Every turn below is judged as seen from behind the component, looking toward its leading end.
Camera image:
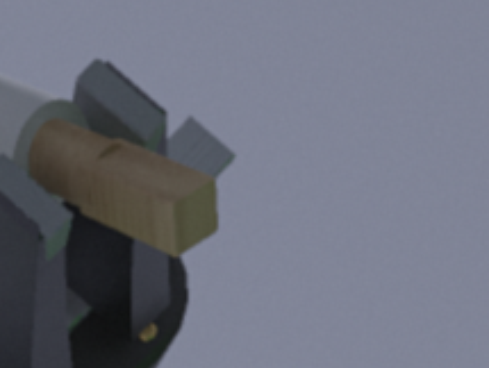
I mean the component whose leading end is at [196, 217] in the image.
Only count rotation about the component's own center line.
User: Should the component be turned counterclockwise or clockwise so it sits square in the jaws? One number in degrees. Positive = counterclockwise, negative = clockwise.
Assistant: -19
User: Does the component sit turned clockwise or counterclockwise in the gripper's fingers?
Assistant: counterclockwise
